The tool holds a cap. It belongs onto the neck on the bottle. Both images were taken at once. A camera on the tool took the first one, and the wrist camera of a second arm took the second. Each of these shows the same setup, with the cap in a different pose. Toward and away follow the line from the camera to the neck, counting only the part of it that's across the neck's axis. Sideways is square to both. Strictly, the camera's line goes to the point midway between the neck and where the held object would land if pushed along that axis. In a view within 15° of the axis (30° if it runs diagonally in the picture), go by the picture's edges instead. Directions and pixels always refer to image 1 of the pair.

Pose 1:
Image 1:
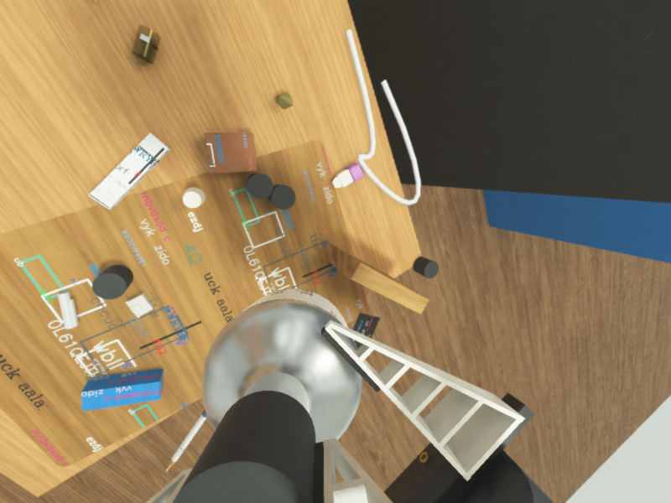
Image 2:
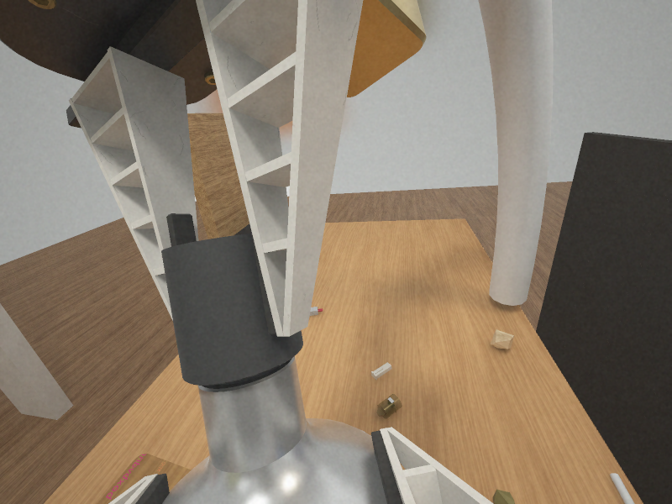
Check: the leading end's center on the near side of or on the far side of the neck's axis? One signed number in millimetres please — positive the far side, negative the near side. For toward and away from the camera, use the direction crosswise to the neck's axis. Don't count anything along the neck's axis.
0

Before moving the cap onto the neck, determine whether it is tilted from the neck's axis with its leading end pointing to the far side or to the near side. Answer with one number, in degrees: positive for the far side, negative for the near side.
0.0

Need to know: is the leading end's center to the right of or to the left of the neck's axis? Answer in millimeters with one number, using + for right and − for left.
0

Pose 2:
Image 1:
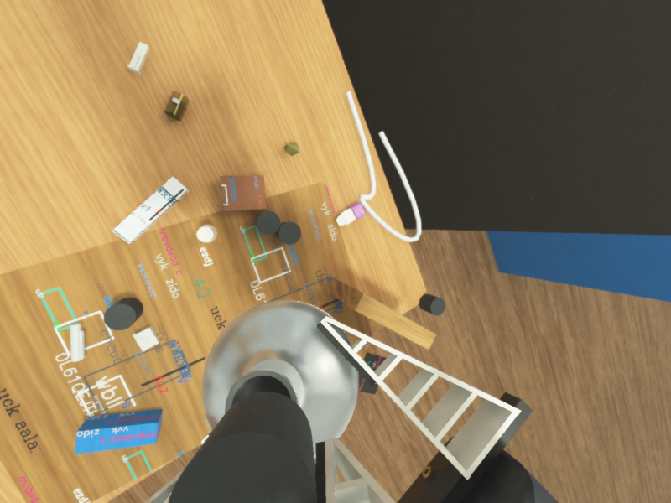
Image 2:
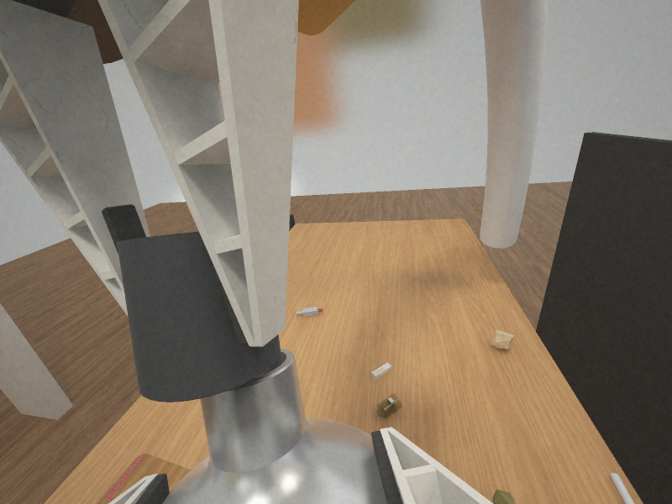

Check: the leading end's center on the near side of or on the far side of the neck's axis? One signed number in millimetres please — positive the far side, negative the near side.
+6

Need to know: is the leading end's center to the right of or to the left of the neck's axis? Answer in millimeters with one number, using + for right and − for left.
+5

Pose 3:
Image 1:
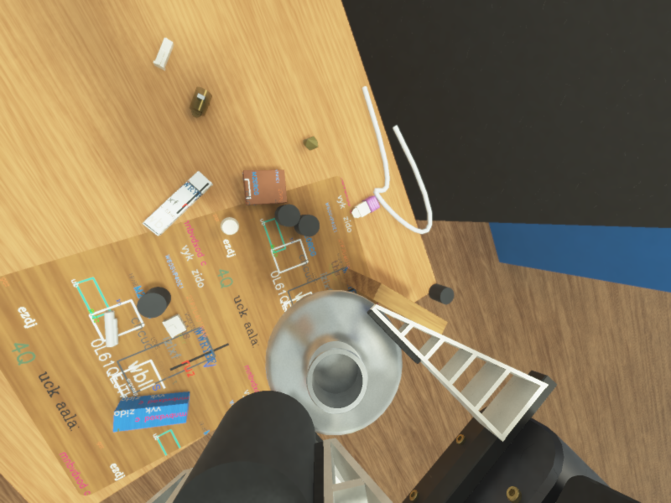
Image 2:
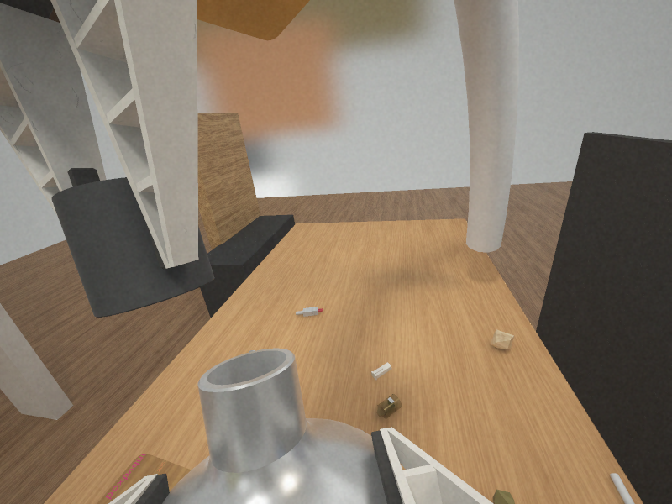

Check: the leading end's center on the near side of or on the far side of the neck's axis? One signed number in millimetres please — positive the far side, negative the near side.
+13

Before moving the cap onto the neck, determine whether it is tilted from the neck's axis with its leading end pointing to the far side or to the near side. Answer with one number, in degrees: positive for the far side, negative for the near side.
-7.9

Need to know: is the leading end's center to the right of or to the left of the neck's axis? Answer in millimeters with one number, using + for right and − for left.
-18

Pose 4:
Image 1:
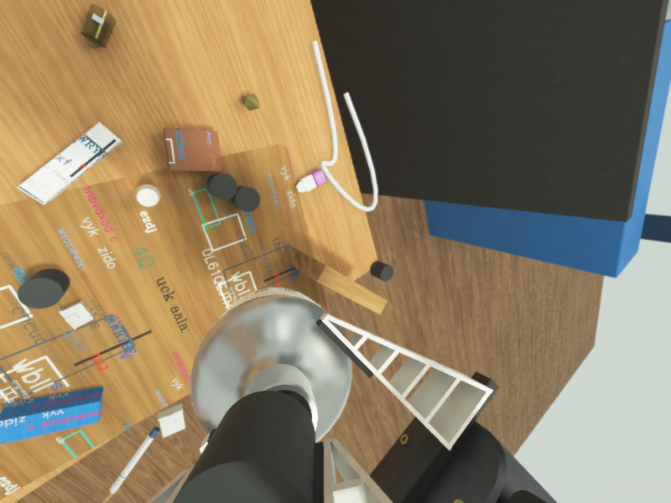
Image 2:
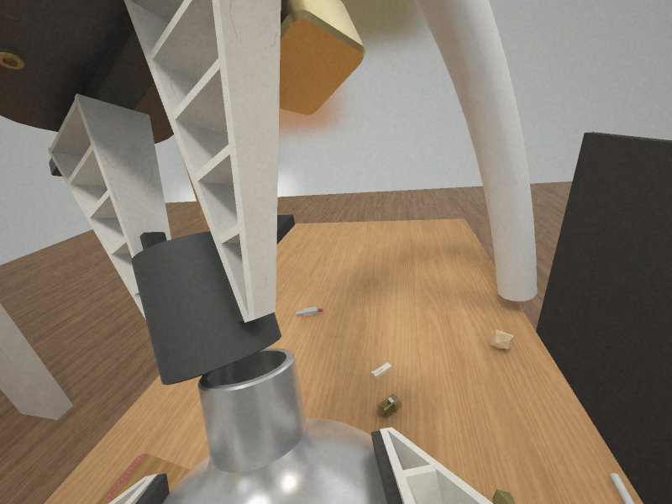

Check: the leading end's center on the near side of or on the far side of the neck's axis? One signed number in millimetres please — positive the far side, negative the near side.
+3

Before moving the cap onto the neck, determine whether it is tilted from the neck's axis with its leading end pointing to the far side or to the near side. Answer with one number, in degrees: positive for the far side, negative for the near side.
-0.8

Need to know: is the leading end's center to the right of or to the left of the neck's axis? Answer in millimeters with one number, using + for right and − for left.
-4
